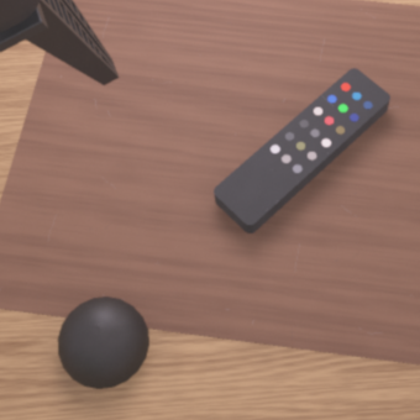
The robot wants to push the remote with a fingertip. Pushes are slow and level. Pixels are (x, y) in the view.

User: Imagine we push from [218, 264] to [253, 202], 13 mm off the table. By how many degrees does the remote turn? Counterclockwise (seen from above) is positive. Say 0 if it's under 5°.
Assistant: 0
